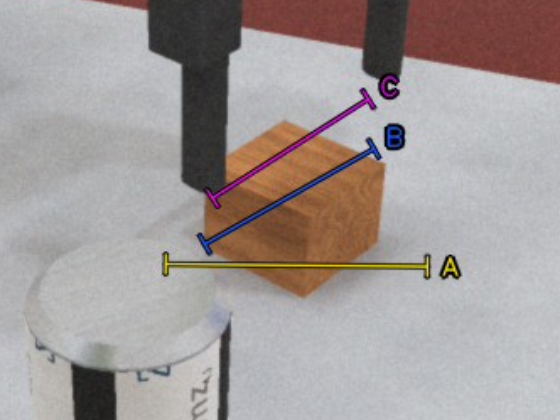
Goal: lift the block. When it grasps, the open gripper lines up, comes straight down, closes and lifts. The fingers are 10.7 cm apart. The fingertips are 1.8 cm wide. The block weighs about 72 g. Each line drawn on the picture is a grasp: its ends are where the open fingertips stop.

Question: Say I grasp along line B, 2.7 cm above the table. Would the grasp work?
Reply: Yes.
